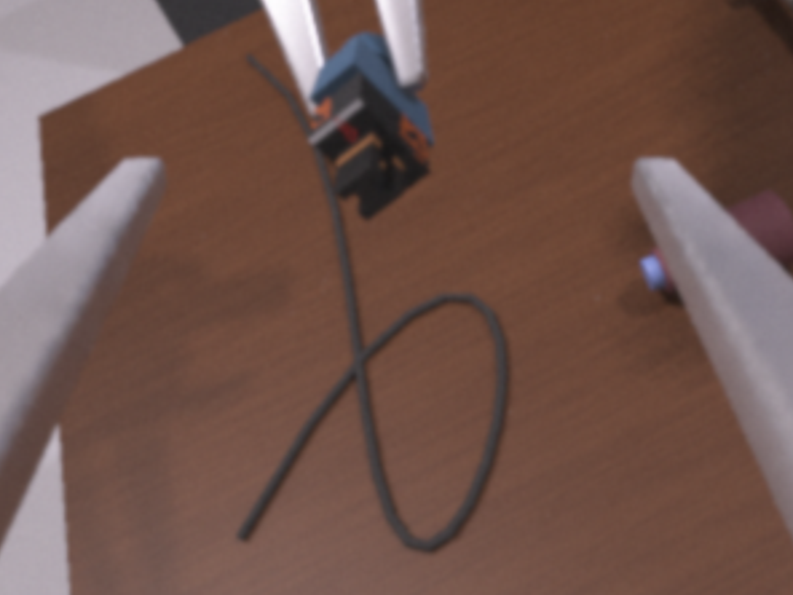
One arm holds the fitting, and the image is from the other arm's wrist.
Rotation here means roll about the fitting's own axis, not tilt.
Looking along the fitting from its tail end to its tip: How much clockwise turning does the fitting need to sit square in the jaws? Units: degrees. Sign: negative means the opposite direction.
-20
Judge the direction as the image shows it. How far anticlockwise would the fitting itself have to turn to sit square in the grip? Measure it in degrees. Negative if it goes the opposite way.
-20
